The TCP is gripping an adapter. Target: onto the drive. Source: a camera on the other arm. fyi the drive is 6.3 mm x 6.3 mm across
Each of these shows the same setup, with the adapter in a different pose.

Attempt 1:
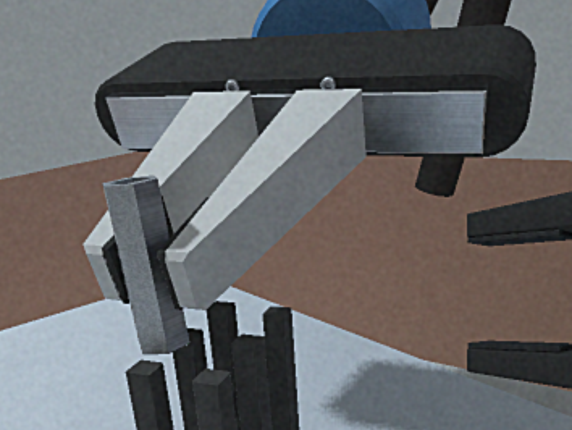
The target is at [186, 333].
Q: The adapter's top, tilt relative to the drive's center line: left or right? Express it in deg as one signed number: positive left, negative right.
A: 3
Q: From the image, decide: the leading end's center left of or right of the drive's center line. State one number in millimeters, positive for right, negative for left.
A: -5.7
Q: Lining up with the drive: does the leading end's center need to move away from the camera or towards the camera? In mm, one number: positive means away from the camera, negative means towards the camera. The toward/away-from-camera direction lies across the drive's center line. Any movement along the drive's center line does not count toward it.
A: 6.1
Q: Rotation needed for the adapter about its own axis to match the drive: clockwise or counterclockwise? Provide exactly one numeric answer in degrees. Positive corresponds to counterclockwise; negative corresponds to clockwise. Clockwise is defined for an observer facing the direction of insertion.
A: 19
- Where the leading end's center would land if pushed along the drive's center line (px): [164, 346]
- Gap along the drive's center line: 0.5 mm

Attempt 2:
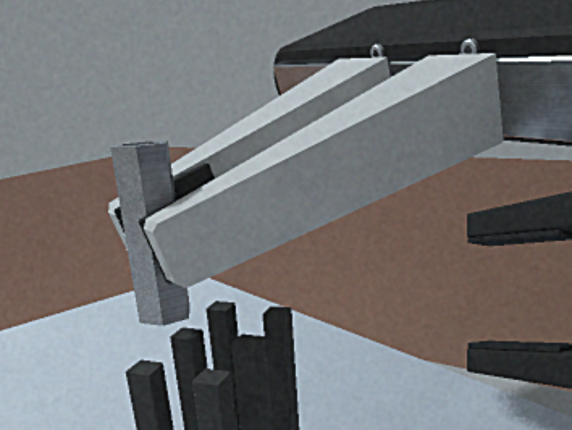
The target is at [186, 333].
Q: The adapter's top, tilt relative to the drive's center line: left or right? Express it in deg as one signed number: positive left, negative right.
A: 0
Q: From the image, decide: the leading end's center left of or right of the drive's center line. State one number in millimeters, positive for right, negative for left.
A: -4.4
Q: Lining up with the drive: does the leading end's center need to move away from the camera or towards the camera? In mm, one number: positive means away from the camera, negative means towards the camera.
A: 7.0
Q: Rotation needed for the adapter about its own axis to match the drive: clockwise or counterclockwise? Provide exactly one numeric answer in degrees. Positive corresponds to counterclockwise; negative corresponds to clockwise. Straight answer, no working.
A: 33
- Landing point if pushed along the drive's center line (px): [170, 347]
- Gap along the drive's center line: 8.2 mm

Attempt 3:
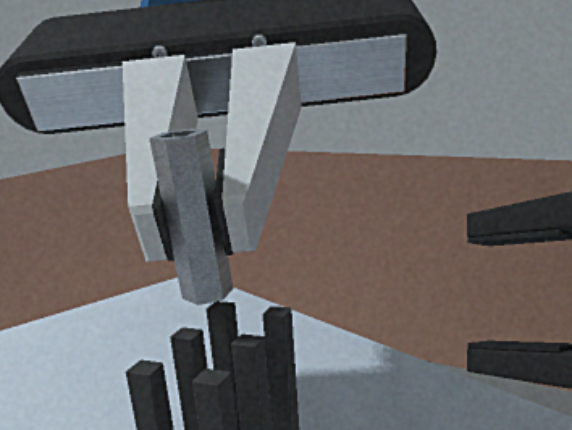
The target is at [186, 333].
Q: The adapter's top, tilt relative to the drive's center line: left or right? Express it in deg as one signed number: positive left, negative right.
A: 3
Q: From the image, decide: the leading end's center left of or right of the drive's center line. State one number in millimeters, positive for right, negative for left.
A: 6.6
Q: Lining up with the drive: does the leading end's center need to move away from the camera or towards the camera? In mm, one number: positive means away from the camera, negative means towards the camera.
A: -1.9
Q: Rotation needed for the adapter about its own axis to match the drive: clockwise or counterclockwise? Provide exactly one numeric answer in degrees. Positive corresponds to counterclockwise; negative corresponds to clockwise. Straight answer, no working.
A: -4
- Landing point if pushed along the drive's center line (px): [212, 327]
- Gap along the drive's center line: 9.0 mm

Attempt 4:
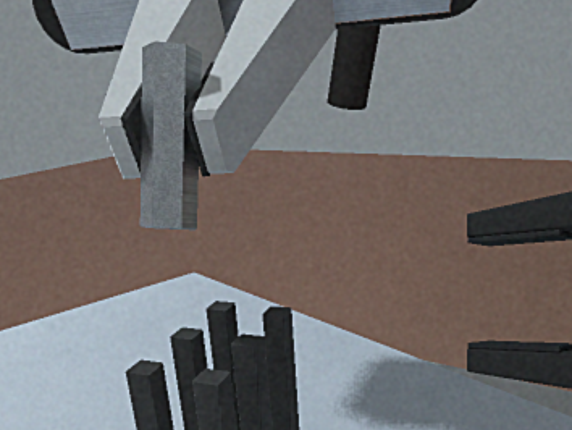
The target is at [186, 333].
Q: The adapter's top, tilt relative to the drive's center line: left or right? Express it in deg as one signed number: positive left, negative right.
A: -9
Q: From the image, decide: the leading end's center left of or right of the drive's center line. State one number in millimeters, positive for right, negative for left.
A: -0.7
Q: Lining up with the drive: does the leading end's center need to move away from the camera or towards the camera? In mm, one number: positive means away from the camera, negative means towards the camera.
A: 1.3
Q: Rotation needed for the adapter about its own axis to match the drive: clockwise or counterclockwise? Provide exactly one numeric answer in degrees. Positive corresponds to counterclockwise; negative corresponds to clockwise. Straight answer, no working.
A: 2
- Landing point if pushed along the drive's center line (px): [184, 335]
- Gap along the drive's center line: 27.7 mm

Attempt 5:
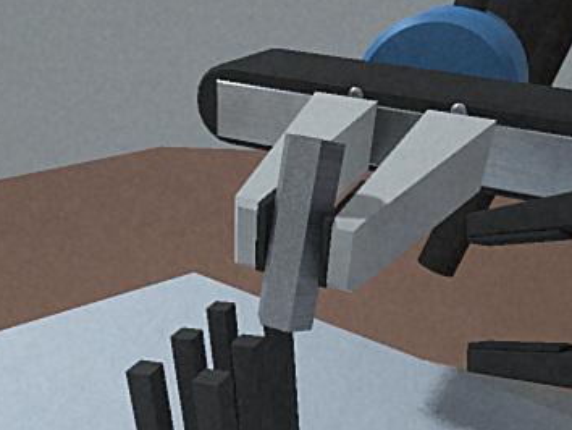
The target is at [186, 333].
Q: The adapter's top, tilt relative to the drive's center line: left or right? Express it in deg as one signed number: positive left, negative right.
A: -13
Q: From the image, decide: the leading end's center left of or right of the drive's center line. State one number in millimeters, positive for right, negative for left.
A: 23.0
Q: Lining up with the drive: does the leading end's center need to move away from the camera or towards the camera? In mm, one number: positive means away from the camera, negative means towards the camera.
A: 21.3
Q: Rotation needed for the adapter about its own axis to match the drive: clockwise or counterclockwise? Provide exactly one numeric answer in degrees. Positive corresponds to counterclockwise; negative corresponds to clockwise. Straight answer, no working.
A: 31
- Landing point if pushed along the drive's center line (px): [286, 360]
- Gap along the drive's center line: 9.3 mm

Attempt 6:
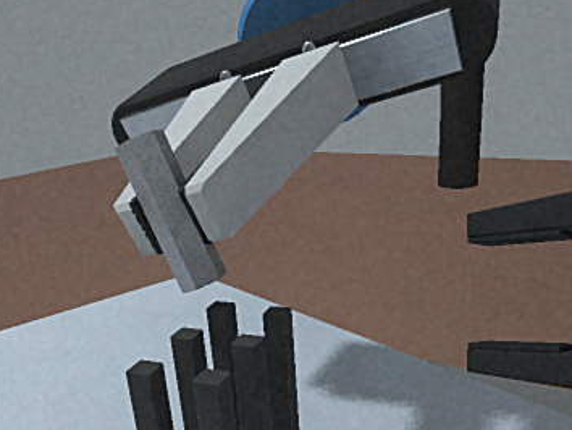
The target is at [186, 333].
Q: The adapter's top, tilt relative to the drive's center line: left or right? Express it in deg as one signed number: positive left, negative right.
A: 17
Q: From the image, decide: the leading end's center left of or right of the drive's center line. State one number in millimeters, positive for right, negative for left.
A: 6.4
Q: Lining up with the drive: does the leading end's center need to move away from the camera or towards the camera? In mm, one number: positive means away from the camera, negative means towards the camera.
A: -9.6
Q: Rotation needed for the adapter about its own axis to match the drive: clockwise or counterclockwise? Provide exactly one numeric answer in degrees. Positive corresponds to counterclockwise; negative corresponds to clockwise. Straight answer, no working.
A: -11
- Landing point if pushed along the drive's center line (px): [209, 315]
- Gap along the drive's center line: 9.4 mm

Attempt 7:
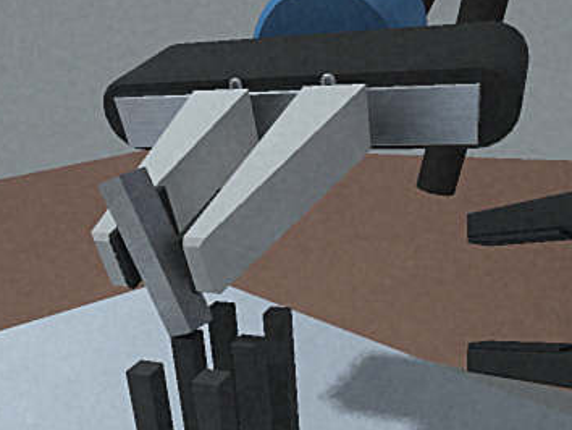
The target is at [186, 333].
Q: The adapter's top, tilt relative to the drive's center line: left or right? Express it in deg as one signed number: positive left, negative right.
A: 16
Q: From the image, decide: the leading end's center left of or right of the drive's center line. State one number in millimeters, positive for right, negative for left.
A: 1.5
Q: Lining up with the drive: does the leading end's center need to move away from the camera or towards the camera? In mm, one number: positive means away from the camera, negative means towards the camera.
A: 1.0
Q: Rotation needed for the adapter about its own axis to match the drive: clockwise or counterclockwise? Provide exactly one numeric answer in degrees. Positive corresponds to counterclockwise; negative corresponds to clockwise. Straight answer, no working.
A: -32
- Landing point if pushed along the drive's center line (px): [192, 334]
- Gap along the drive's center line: 2.2 mm

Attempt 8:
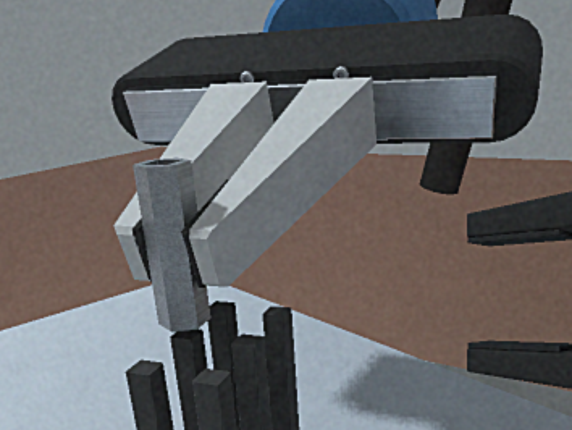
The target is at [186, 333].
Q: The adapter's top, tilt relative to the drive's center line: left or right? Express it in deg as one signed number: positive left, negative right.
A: 0
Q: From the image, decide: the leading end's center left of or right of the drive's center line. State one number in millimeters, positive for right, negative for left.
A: 0.0
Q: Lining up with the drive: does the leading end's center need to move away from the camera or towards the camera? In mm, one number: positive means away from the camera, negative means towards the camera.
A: 0.0
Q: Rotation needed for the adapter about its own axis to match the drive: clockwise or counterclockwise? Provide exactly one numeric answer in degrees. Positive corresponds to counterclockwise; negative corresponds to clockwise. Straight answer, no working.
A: 0
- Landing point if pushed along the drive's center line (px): [186, 333]
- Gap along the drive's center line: 3.1 mm
